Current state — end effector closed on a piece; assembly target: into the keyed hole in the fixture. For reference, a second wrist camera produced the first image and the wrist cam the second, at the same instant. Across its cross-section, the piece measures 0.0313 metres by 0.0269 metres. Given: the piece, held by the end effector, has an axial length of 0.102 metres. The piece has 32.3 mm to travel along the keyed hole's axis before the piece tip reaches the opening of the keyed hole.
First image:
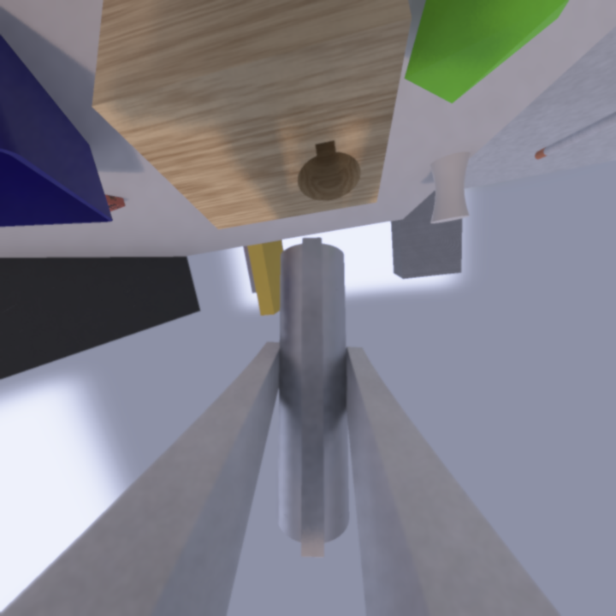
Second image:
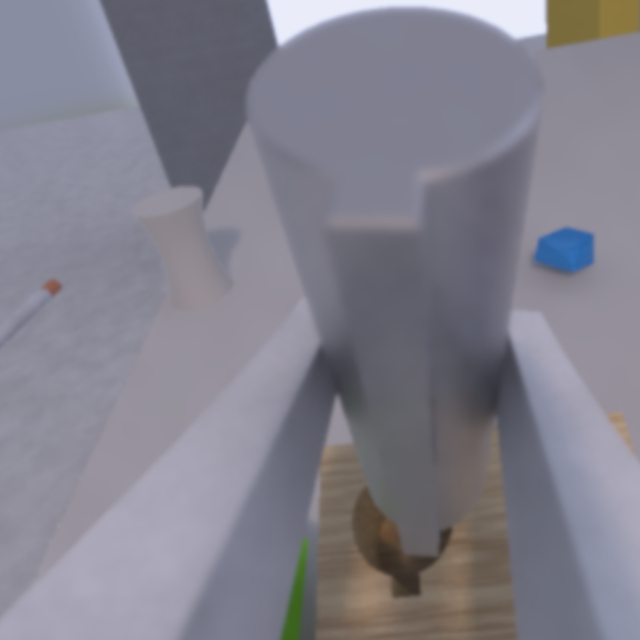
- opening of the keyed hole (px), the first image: (328, 179)
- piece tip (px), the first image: (312, 255)
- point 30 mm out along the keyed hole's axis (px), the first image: (335, 243)
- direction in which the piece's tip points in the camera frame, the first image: [0.00, -0.99, 0.11]
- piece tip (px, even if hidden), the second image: (425, 467)
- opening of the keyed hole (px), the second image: (402, 518)
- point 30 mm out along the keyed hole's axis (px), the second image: (383, 489)
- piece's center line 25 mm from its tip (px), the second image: (422, 422)
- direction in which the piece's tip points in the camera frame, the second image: [0.05, 0.65, 0.76]
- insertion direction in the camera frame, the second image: [0.13, 0.60, 0.79]
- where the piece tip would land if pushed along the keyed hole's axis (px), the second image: (439, 502)
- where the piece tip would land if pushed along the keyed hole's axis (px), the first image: (306, 188)

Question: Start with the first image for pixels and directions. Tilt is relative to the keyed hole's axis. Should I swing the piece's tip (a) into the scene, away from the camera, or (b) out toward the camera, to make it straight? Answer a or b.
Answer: a

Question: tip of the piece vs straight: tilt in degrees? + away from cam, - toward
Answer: -3°

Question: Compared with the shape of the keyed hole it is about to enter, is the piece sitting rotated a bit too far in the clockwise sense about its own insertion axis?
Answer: Yes

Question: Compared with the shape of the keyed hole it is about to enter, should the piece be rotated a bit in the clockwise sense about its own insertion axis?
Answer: No

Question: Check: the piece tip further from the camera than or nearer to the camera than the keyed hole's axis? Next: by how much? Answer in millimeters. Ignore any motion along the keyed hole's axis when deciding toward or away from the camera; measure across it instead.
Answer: 3.6 mm further

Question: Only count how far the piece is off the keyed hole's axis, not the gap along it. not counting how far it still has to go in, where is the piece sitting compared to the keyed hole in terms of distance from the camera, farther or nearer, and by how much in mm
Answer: farther, 3.6 mm

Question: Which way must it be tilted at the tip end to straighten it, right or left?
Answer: left

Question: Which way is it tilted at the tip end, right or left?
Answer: right

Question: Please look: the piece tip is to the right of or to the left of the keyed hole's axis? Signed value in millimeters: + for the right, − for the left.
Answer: -10.0

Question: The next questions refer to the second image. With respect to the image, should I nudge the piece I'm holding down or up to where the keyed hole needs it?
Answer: down
